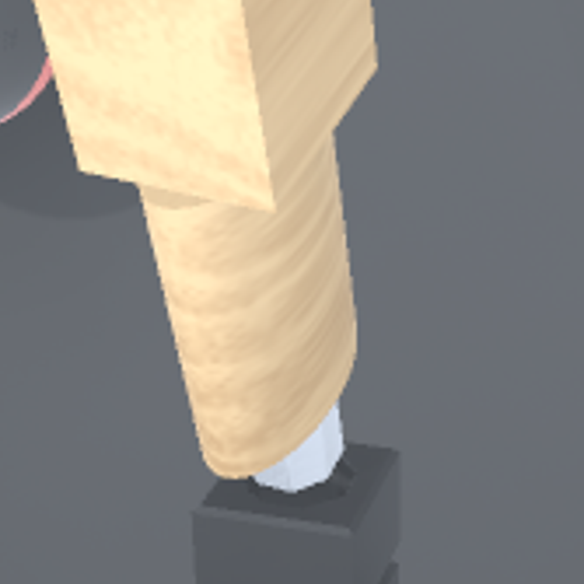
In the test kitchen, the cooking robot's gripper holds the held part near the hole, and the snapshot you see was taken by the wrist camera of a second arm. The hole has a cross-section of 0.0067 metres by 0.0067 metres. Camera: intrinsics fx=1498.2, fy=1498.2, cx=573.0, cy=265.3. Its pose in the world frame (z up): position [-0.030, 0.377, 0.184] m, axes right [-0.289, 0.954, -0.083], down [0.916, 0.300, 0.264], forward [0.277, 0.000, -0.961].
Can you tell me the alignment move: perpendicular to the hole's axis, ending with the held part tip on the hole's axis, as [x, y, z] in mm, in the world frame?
[-0.1, 0.4, 0.1]

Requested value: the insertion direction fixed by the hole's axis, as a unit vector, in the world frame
[0.96, 0.22, -0.15]

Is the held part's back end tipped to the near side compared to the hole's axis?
yes

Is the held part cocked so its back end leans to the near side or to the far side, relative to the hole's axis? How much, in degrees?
18° to the near side

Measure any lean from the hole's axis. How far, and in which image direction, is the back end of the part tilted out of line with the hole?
5° to the left

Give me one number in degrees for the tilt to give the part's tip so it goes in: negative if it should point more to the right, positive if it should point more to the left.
+5°

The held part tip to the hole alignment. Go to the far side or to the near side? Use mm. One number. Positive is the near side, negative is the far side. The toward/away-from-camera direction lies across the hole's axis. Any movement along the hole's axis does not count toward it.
0

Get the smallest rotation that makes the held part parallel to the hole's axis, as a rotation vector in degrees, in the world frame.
[4, -18, -1]

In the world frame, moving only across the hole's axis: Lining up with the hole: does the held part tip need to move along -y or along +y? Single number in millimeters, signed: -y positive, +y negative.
0

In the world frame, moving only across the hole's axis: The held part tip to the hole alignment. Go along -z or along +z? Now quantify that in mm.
0 mm

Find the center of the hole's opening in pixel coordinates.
(300, 475)

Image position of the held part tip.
(294, 455)

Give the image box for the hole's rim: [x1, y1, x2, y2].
[245, 448, 353, 505]

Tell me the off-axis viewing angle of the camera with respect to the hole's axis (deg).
58

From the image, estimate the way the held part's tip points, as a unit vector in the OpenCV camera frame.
[-0.01, 0.74, 0.67]

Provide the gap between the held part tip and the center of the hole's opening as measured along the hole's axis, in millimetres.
1

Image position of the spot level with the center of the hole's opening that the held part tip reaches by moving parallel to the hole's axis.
(295, 474)
